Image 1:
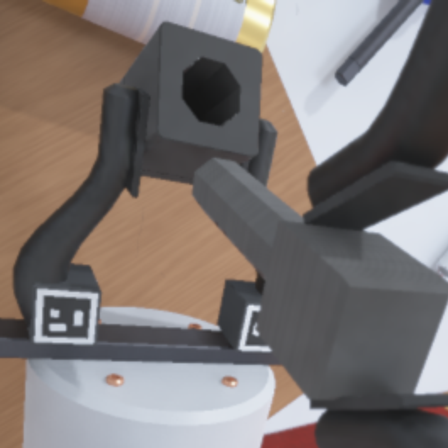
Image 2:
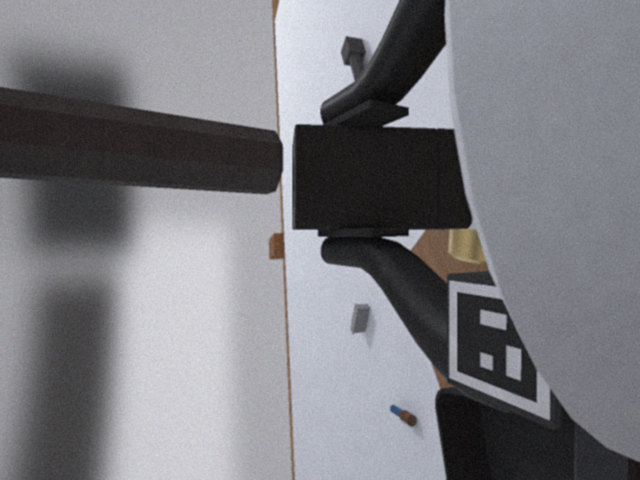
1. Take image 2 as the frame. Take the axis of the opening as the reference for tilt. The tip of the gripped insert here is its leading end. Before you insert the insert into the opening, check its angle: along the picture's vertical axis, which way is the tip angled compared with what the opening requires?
Down
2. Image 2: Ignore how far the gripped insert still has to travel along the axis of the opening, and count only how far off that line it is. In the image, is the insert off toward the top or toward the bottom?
Top
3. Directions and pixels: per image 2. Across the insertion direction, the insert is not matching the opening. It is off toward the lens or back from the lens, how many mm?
Toward the lens, 22.7 mm.
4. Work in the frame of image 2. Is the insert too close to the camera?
Yes.
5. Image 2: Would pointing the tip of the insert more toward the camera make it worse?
No
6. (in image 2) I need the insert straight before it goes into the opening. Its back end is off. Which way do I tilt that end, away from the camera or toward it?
Away from the camera.
